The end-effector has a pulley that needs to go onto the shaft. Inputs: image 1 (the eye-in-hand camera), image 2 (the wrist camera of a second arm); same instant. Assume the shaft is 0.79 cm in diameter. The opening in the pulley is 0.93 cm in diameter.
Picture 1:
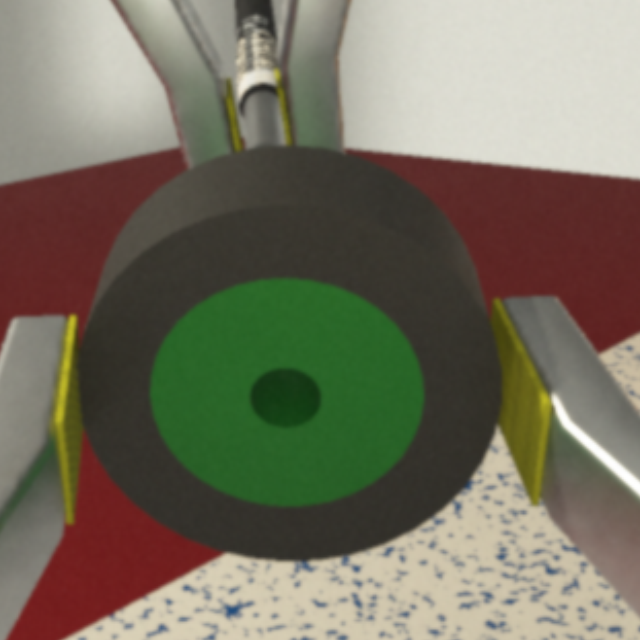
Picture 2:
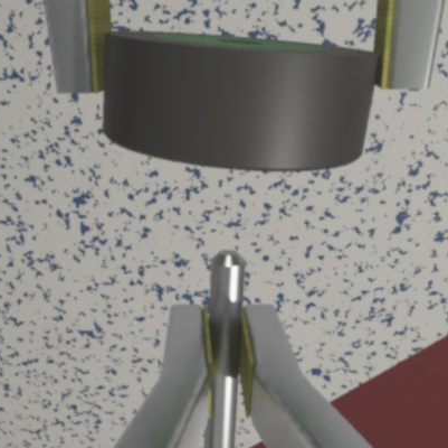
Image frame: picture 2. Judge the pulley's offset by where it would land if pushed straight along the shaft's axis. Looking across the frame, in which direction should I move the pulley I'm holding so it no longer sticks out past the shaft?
To the right.

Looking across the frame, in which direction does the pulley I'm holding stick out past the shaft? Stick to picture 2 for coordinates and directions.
To the left.

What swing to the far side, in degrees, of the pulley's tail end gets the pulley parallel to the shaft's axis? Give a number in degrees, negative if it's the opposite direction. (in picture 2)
0

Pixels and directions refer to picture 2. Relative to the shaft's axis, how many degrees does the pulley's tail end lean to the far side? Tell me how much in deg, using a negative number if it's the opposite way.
0

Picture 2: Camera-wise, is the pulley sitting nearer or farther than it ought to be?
farther

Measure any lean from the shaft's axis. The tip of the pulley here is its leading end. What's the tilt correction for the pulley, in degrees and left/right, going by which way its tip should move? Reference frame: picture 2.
3° right

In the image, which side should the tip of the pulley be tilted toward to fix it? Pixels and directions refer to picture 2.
Right
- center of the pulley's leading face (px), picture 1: (286, 320)
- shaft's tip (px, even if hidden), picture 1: (274, 234)
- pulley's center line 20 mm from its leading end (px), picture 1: (285, 397)
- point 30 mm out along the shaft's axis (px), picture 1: (282, 329)
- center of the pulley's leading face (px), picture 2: (230, 140)
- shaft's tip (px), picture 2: (228, 252)
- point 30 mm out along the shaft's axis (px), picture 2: (235, 117)
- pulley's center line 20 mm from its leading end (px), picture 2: (240, 42)
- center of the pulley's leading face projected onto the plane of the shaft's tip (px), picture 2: (225, 250)
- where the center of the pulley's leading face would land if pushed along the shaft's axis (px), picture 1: (279, 243)

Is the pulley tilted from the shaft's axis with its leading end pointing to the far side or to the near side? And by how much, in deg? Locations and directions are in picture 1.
far side, 1°

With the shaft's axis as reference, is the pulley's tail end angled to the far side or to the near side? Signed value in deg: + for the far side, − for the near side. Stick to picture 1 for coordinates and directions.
-1
